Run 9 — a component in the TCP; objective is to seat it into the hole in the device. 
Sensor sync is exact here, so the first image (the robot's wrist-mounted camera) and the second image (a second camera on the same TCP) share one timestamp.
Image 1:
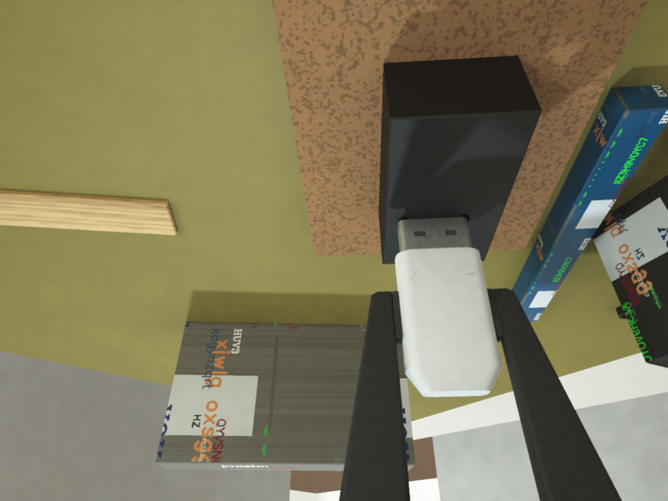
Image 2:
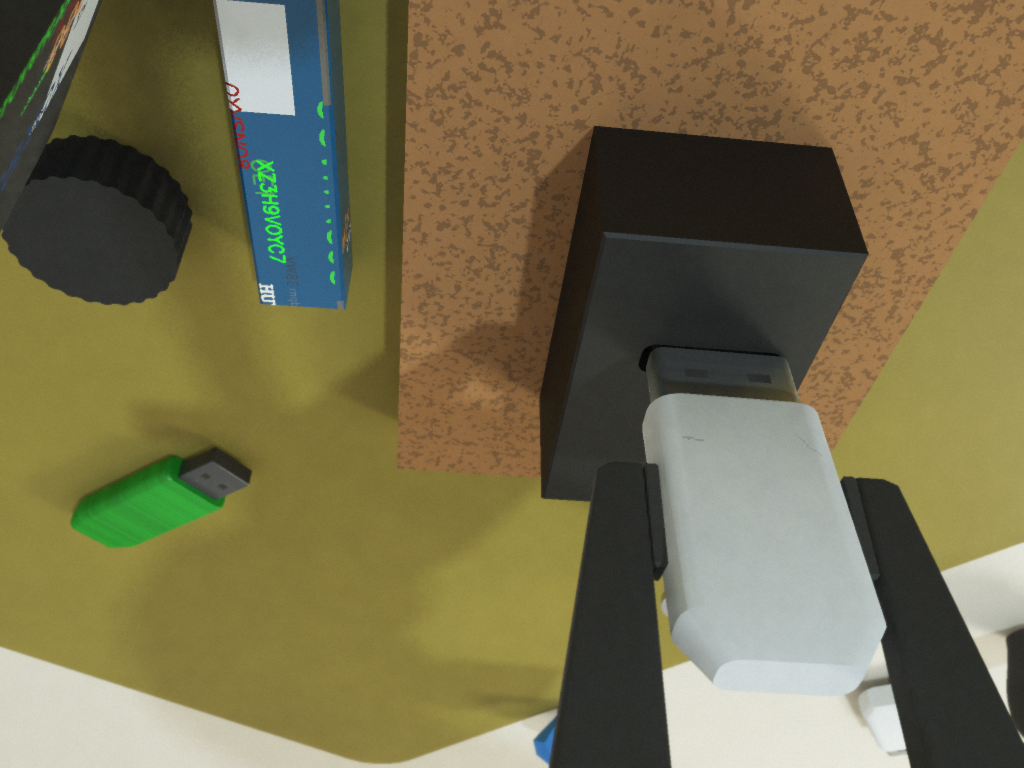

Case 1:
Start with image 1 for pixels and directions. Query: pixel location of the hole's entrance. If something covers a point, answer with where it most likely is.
(434, 221)
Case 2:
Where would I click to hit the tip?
(431, 223)
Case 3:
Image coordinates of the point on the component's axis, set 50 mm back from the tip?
(454, 382)
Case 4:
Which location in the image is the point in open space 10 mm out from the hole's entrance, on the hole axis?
(438, 247)
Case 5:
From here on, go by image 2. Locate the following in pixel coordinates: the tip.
(716, 365)
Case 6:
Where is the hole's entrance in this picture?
(709, 362)
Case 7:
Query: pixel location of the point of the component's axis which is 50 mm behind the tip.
(783, 655)
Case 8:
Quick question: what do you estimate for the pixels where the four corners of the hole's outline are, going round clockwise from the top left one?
(644, 343), (785, 354), (772, 381), (636, 371)
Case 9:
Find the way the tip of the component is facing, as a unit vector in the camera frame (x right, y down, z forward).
[0.00, -0.69, 0.72]
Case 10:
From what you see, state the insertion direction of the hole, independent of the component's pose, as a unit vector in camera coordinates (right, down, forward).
[0.00, -0.76, 0.64]
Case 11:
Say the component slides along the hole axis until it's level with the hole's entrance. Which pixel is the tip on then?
(716, 363)
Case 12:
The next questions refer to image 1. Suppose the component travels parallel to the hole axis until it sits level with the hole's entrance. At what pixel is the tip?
(431, 222)
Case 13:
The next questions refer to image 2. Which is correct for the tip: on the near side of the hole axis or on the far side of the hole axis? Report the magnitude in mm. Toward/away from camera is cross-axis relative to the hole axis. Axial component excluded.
far side, 0.3 mm
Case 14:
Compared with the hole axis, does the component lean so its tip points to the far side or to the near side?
far side
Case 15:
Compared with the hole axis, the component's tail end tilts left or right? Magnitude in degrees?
right, 2.0 degrees
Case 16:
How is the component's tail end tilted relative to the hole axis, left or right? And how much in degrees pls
right, 2.0 degrees
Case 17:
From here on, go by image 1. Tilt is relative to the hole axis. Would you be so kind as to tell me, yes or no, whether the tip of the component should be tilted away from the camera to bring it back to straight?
Yes
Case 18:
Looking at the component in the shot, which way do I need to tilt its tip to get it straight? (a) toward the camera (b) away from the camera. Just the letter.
b
